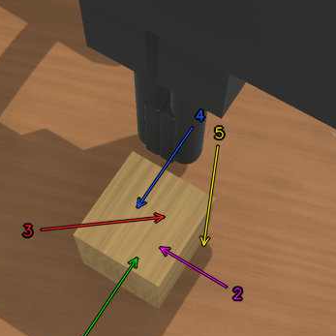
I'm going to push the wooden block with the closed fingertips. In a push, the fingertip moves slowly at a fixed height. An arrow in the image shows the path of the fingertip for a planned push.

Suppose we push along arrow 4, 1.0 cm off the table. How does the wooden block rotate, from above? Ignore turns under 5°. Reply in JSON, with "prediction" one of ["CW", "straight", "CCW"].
{"prediction": "CCW"}
